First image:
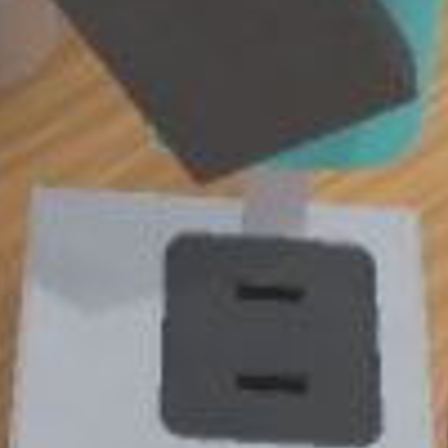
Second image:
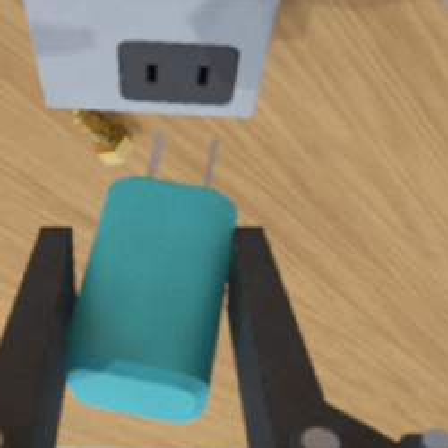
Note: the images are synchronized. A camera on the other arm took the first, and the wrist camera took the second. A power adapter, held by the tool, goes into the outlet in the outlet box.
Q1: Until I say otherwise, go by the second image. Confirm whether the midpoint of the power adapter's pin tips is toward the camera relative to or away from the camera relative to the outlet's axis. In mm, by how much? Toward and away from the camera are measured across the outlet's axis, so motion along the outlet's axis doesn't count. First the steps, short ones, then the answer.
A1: The second image: leading end at [187, 142], outlet at [177, 75]
The first image: leading end at [273, 179], outlet at [270, 335]
Let g be the gap along the axis, d the offset away from the second image's camera, and s the offset to the right in the second image
s ≈ 3.2 mm
In the second image it looks 15.2 mm out along the axis: 0.77 g + 0.64 d - 0.01 s = 15.2
In the first image it looks -2.0 mm across the axis (right is positive): 0.99 d - 0.12 s = -2.0
Solving: g = 21.1 mm, d = -1.6 mm
=> toward, 1.6 mm
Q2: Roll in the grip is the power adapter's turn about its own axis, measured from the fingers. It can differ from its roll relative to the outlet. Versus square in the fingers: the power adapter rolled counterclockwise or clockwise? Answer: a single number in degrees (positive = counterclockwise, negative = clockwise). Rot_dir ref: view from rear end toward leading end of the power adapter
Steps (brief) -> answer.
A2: Across its leading end, its midline runs from [157, 137] to [217, 147]
Square in the fingers, that would run from [157, 137] to [217, 147]
So it's rolled about 0°
=> 0
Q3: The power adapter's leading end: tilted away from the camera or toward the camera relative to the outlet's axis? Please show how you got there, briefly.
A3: If it were straight, the power adapter would be seen about 56° from end-on
It's seen about 53° from end-on
Its rear end leans 56 - 53 = 3° toward the camera, so its leading end points away from the camera
=> away
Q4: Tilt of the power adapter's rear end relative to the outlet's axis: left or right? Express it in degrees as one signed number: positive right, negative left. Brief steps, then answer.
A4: Leading end at [187, 142]
50 mm back along its center line: [143, 344]
If it were straight, that would be at [176, 353]
The difference has a component of 32.9 px left
At about 5.11 px/mm, that's 32.9 / 5.11 = 6.4 mm
Its rear end leans asin(6.4 / 50) = 7° that way, so its leading end points right
=> -7
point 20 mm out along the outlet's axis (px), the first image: [288, 210]
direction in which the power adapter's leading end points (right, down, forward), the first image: [0.00, 0.60, 0.80]
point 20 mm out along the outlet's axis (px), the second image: [173, 142]
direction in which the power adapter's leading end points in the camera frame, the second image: [0.20, -0.83, 0.52]
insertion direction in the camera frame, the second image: [0.07, -0.87, 0.48]
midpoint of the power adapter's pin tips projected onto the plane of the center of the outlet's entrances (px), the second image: [190, 71]
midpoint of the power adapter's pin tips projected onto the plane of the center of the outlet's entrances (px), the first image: [255, 312]
